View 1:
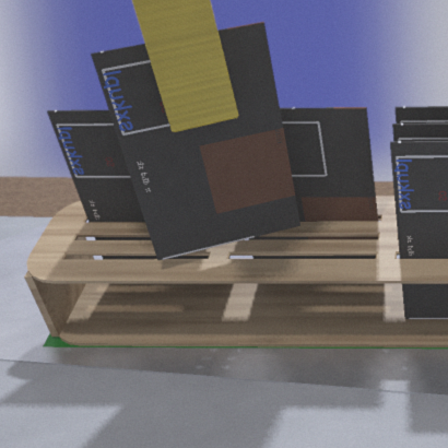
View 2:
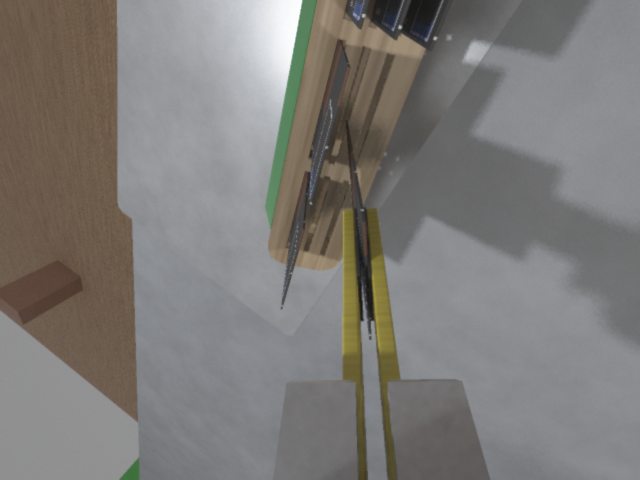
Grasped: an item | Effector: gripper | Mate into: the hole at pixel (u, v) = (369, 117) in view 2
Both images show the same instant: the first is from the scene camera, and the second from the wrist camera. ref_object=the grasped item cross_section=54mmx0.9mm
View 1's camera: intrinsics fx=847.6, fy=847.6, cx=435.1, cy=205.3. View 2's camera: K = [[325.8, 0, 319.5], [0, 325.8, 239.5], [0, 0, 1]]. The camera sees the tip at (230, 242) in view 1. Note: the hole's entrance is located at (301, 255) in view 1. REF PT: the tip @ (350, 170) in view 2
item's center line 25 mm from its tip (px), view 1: (217, 190)
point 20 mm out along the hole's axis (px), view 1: (294, 214)
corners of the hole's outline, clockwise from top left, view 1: (229, 252), (376, 252), (375, 258), (227, 258)
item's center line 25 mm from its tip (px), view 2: (353, 194)
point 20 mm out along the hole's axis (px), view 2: (374, 132)
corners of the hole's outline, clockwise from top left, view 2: (387, 53), (394, 55), (354, 169), (348, 168)
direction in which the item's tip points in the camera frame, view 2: [0.01, -0.62, 0.79]
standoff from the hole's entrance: 5.1 mm
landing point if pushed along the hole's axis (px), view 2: (349, 166)
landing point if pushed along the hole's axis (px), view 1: (233, 252)

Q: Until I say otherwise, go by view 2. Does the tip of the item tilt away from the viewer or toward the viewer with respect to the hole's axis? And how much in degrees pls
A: 0°

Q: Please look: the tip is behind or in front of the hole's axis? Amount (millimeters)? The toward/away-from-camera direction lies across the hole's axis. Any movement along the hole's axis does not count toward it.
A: 22.3 mm behind

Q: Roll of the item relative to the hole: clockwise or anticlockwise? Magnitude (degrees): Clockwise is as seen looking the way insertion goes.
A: 22° anticlockwise
